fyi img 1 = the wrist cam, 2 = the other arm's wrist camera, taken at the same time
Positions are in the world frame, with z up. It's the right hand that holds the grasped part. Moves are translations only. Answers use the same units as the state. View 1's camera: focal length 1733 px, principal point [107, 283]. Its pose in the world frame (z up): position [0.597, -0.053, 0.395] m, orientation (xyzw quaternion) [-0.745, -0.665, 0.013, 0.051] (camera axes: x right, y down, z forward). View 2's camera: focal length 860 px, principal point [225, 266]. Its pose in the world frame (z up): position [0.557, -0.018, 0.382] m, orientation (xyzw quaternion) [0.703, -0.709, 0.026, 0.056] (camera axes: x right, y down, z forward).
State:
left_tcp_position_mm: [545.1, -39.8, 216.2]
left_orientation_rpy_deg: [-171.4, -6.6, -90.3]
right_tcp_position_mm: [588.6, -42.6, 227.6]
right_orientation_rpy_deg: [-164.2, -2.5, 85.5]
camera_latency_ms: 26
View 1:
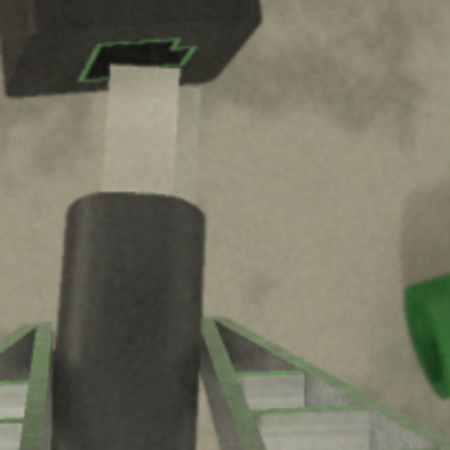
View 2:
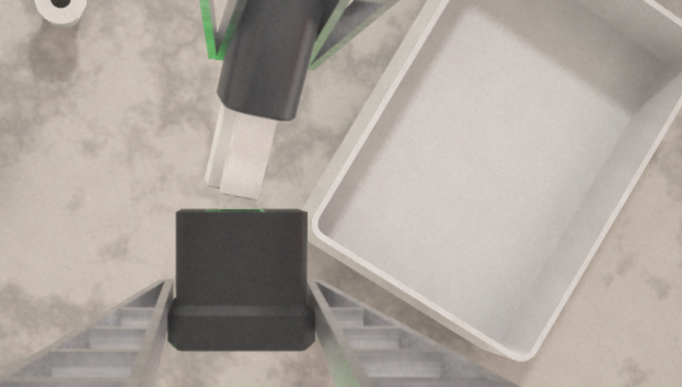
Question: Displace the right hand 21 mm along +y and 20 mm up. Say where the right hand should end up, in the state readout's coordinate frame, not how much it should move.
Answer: [588.6, -21.6, 247.6]
